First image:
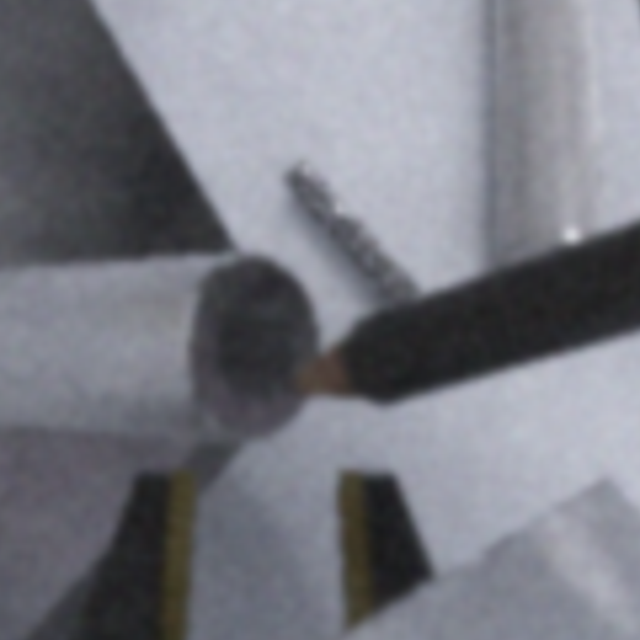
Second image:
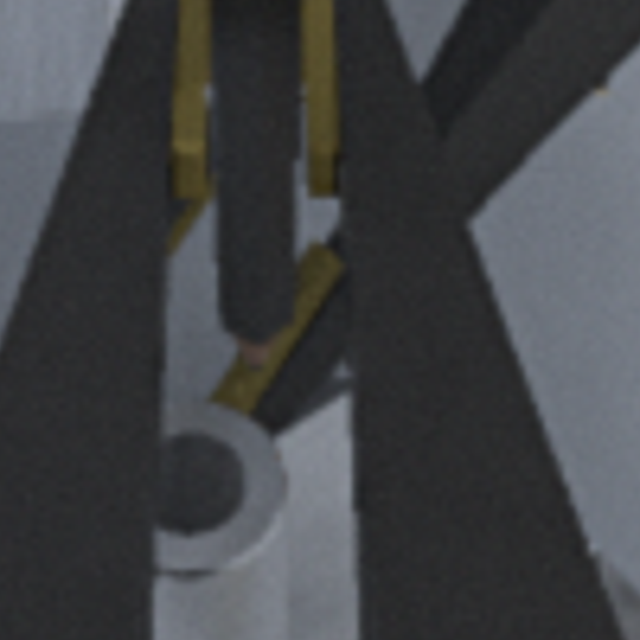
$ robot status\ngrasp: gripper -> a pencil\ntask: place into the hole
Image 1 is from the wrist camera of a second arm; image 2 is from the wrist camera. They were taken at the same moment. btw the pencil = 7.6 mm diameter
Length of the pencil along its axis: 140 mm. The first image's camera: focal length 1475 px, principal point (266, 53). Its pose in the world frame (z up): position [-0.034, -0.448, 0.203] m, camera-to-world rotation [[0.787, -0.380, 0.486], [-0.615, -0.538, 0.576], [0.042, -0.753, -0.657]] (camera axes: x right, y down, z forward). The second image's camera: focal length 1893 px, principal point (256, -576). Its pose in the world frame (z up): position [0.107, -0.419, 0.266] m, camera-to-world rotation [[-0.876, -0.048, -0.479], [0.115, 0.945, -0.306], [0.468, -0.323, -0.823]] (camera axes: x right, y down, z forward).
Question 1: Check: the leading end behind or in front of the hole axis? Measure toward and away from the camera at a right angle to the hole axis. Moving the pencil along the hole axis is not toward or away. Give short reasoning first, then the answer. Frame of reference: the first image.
The first image: leading end at (285, 389), hole at (256, 346)
The second image: leading end at (255, 368), hole at (190, 482)
Let g be the gap along the axis, d the offset away from the first image's camera, and s the offset downward in the first image
s ≈ 3.9 mm
In the first image it looks 2.6 mm out along the axis: 0.67 g + 0.75 d - 0.01 s = 2.6
In the second image it looks 6.2 mm across the axis (right is positive): -0.99 d + 0.12 s = 6.2
Solving: g = 10.4 mm, d = -5.8 mm
Final answer: In front
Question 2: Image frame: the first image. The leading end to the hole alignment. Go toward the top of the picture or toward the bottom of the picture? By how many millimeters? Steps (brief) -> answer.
Leading end at (285, 389), hole at (256, 346)
Gap along the axis ≈ 10.4 mm
Pushed straight in, it lands at (210, 387)
Its miss has a component of 41.6 px toward the bottom of the picture
Scale that way ≈ 10.72 px/mm
Offset = 41.6 / 10.72 = 3.9 mm
Final answer: 3.9 mm up
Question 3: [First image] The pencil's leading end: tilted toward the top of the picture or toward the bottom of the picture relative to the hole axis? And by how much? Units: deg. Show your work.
Leading end at (285, 389)
30 mm back along its center line: (547, 305)
If it were straight, that would be at (562, 399)
The difference has a component of 93.1 px toward the top of the picture
At about 13.71 px/mm, that's 93.1 / 13.71 = 6.8 mm
Its tail end leans asin(6.8 / 30) = 13° that way, so its leading end points toward the bottom of the picture
Final answer: 13° down
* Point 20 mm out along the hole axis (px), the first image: (409, 346)
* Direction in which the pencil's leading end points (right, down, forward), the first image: [-0.64, 0.36, 0.67]
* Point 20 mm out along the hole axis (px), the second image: (187, 321)
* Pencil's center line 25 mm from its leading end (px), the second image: (255, 213)
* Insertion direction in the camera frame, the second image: [0.00, 0.92, 0.38]
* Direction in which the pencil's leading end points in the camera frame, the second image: [0.00, 0.81, 0.58]
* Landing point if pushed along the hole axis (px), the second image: (255, 449)
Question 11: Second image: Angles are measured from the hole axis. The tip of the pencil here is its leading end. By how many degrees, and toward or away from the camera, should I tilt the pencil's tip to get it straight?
13 degrees, toward the camera.
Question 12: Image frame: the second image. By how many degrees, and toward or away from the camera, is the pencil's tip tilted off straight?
13 degrees, away from the camera.
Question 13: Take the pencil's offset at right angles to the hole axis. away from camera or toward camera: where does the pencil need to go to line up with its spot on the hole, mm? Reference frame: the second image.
toward camera, 3.3 mm
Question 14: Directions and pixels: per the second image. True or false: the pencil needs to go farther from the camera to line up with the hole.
False
